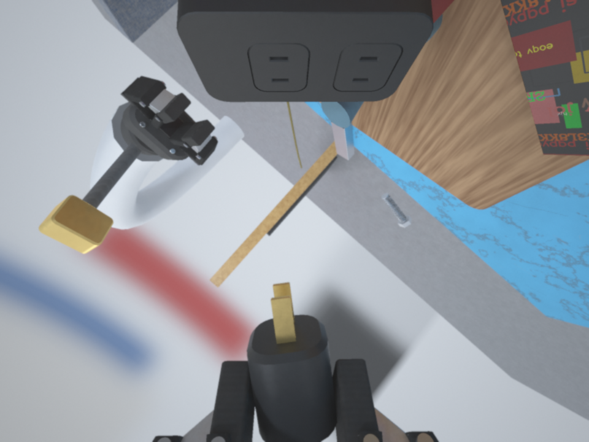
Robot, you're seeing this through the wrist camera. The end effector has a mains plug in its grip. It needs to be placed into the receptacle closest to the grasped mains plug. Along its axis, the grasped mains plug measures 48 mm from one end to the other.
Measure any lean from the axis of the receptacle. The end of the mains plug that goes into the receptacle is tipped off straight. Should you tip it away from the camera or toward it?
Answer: away
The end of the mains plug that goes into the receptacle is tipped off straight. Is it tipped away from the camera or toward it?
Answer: toward
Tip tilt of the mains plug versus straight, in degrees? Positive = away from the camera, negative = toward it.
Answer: -15°
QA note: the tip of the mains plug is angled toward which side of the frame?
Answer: Left
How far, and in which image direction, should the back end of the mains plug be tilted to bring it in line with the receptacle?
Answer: 7° to the left
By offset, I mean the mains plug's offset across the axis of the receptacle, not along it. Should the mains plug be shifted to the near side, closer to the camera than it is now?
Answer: No
